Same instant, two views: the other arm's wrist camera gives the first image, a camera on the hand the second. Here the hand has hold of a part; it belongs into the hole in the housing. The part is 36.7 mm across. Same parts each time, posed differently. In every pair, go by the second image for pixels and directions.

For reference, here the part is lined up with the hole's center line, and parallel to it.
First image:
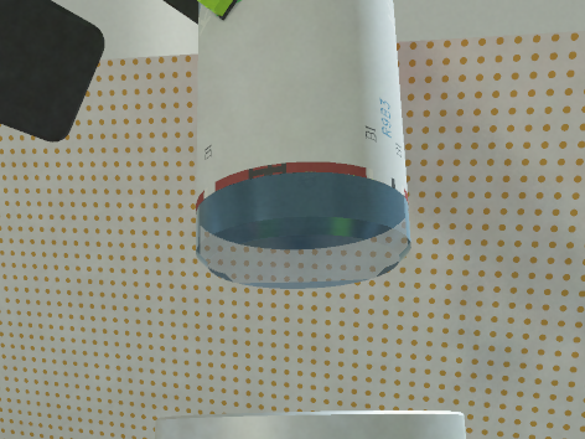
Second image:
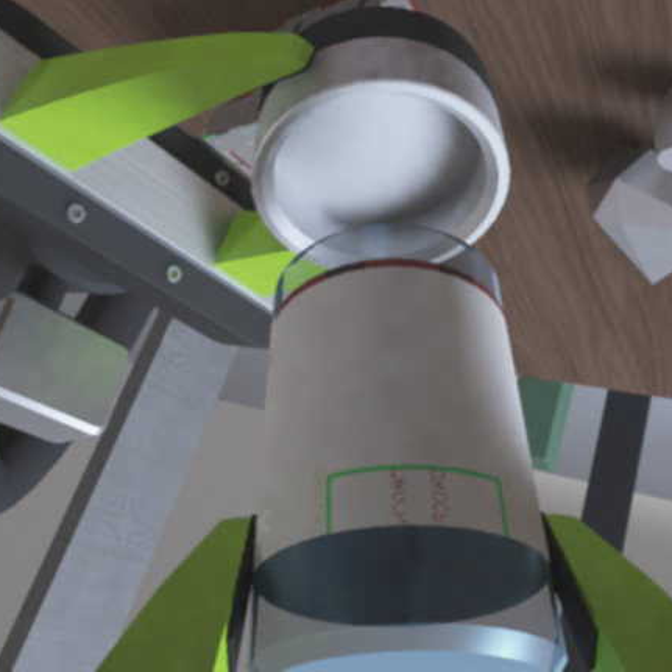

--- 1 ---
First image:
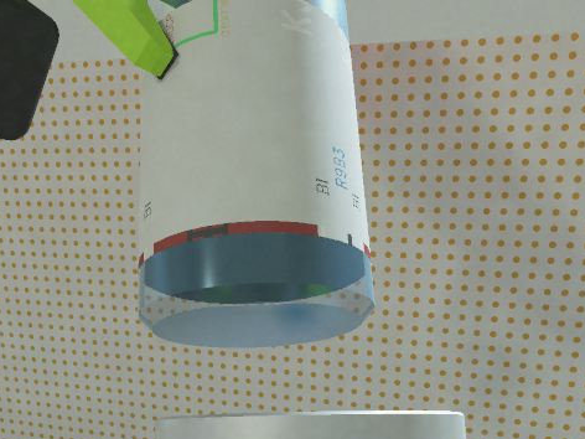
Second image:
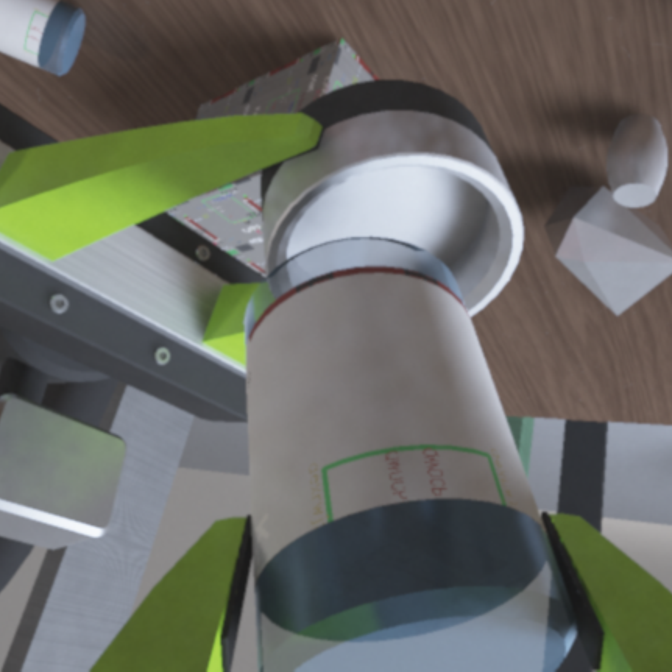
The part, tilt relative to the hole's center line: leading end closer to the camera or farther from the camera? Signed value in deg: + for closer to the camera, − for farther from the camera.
-3

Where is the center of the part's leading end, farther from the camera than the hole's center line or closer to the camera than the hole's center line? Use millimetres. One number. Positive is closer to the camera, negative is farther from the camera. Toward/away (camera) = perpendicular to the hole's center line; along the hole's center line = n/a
3.4

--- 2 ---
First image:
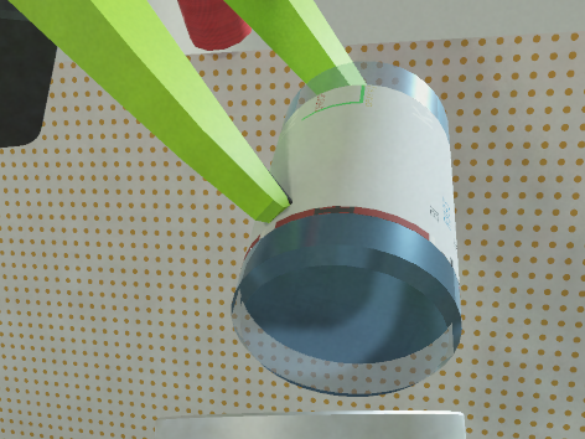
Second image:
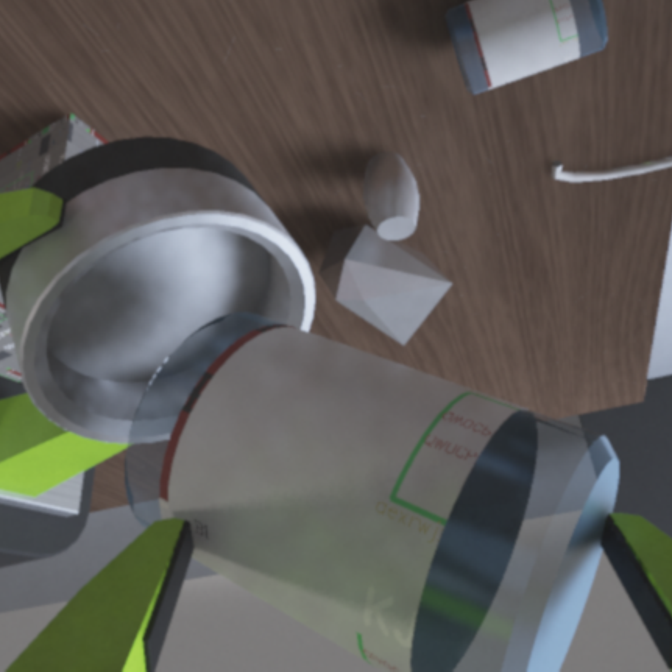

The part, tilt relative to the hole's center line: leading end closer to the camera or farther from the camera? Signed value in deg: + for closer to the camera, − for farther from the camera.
-5

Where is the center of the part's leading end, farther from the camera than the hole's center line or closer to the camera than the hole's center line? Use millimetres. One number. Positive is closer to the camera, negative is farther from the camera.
-7.1

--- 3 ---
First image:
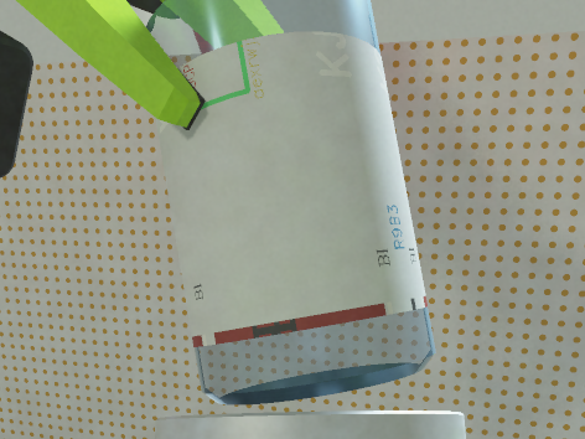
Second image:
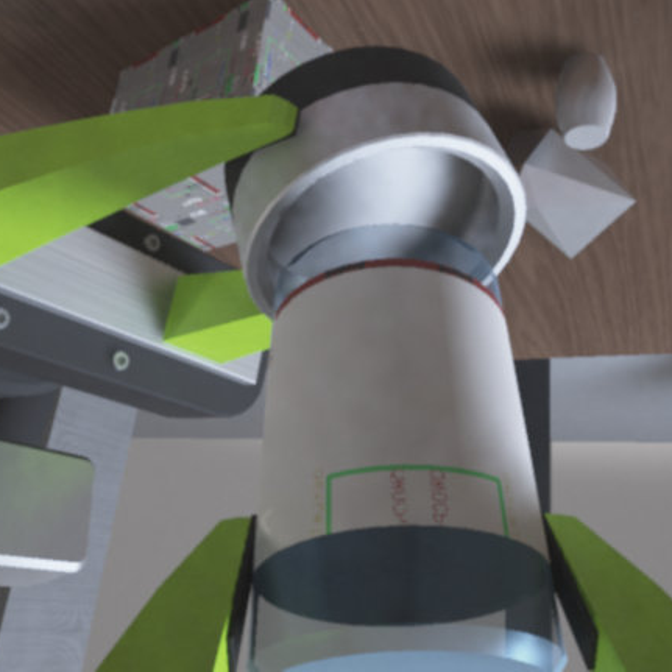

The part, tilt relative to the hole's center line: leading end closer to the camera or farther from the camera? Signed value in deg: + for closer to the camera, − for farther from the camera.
-4

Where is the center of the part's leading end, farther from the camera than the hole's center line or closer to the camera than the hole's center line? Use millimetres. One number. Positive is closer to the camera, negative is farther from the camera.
-3.3

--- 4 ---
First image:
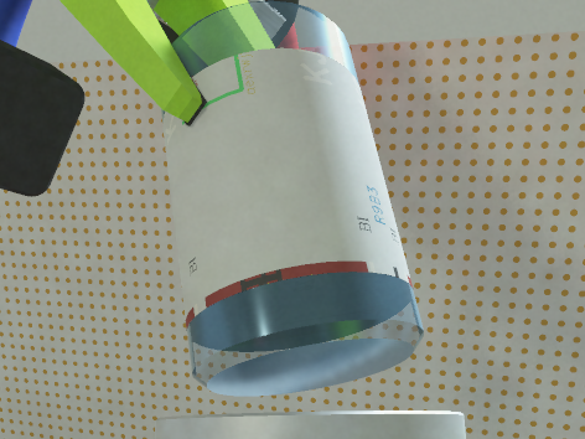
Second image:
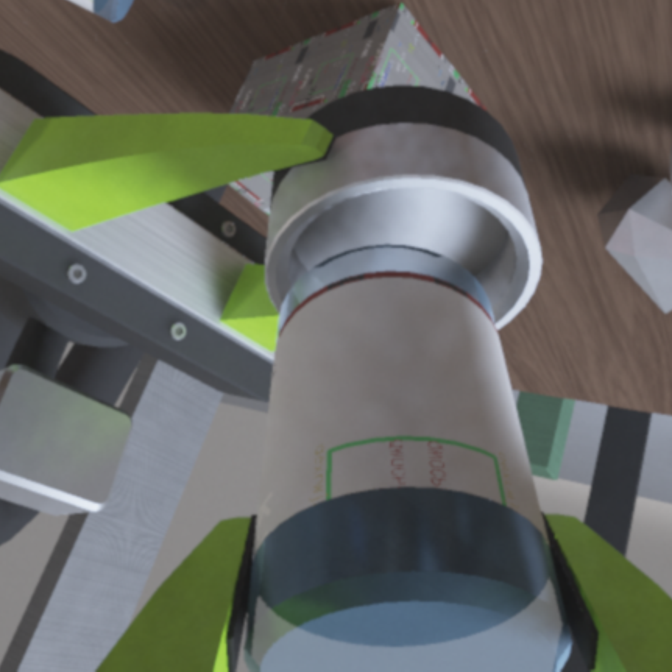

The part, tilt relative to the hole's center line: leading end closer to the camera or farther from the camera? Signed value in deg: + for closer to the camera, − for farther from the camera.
-11

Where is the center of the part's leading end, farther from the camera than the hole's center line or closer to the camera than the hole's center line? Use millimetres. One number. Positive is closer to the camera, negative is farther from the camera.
-3.0
